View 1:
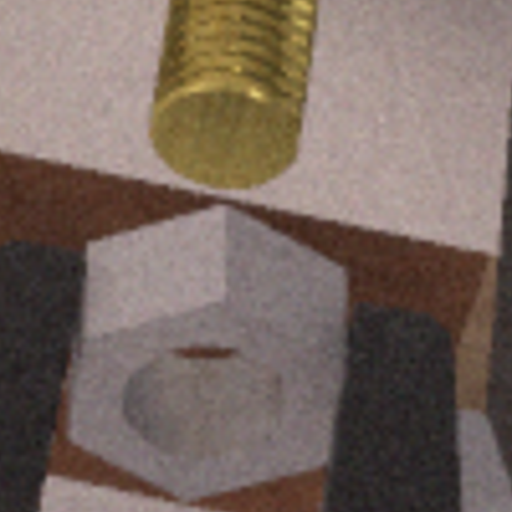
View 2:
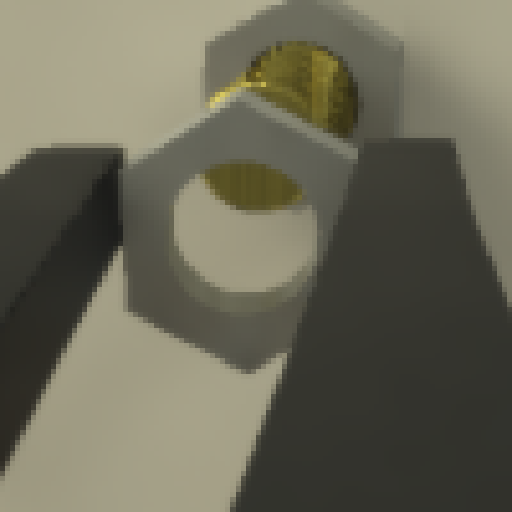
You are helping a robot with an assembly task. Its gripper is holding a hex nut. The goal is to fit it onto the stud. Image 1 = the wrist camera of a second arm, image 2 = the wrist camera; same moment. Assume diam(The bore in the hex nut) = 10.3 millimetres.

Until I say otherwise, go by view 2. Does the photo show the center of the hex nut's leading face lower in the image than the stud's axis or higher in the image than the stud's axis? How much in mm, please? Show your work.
Leading end at (246, 219), stud at (257, 148)
Gap along the axis ≈ 11.3 mm
Pushed straight on, it lands at (266, 193)
Its miss has a component of 45.3 px down in the image
Scale that way ≈ 13.52 px/mm
Offset = 45.3 / 13.52 = 3.4 mm
Answer: Lower, 3.4 mm
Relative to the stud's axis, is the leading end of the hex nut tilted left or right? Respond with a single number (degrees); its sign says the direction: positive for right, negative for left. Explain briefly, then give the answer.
Leading end at (246, 219)
10 mm back along its center line: (241, 241)
If it were straight, that would be at (226, 245)
The difference has a component of 15.0 px right
At about 14.98 px/mm, that's 15.0 / 14.98 = 1.0 mm
Its rear end leans asin(1.0 / 10) = 6° that way, so its leading end points left
Answer: -6
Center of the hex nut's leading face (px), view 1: (206, 303)
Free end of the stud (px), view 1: (223, 140)
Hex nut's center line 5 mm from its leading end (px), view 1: (205, 361)
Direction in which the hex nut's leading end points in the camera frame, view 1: [0.11, -0.69, 0.72]
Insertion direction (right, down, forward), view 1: [0.21, -0.69, 0.69]
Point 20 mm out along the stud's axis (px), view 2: (218, 192)
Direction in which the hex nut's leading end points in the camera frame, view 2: [-0.16, -0.13, 0.98]
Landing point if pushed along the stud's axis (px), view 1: (225, 177)
